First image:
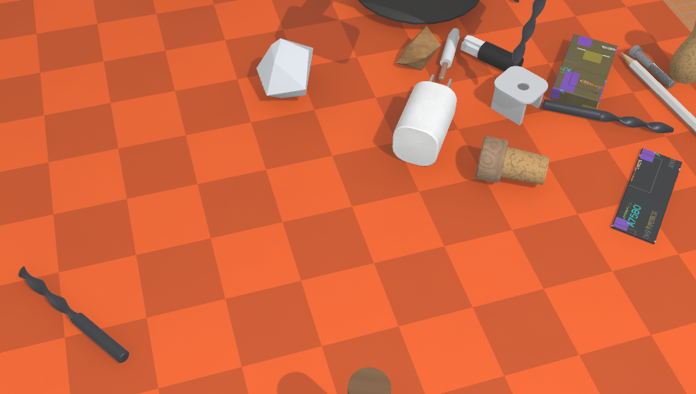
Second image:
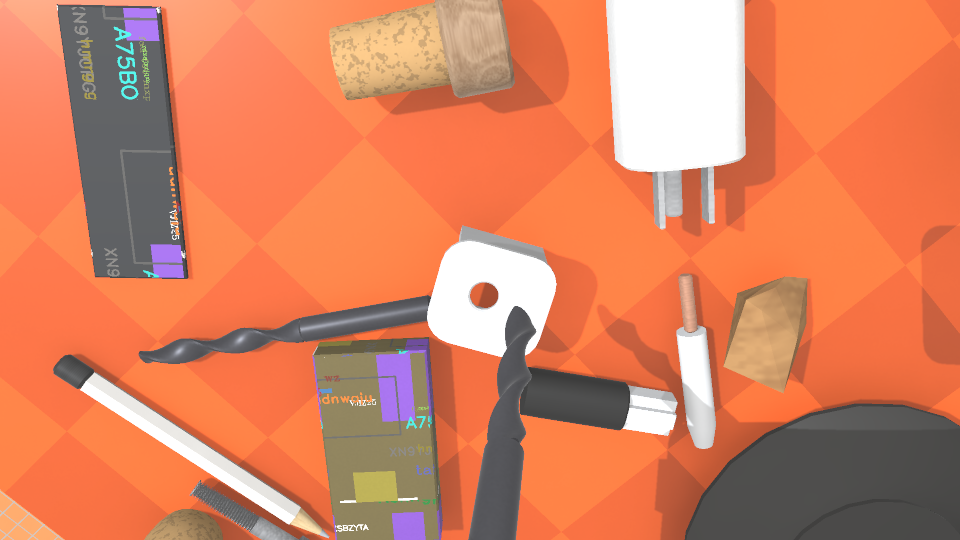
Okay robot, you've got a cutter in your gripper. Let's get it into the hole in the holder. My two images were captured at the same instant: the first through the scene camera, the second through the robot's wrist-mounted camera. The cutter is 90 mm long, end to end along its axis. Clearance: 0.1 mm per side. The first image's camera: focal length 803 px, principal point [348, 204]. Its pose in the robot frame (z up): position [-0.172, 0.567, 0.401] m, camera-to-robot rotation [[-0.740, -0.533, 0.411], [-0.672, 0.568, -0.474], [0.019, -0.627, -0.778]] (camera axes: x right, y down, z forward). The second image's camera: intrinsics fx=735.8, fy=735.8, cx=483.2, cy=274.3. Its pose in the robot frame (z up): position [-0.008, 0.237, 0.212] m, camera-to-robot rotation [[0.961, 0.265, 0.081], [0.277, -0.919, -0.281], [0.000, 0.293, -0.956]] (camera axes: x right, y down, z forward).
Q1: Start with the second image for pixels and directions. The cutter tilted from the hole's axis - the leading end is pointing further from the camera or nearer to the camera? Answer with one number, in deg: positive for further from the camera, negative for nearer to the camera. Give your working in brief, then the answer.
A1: If it were straight, the cutter would be seen about 21° from end-on
It's seen about 30° from end-on
Its rear end leans 30 - 21 = 9° further from the camera, so its leading end points nearer to the camera
Answer: -9
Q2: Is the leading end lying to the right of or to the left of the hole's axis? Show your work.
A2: Leading end at [522, 317], hole at [484, 296]
Gap along the axis ≈ 18.8 mm
Pushed straight in, it lands at [518, 293]
Its miss has a component of 34.7 px to the right
Scale that way ≈ 3.69 px/mm
Offset = 34.7 / 3.69 = 9.4 mm
Answer: Right
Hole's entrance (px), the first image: [523, 85]
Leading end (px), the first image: [514, 61]
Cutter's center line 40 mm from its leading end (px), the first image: [536, 10]
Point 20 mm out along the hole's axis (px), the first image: [528, 63]
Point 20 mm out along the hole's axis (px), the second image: [484, 322]
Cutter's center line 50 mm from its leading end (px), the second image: [504, 452]
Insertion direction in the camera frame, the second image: [0.00, -0.29, 0.96]
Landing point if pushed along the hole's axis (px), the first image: [509, 82]
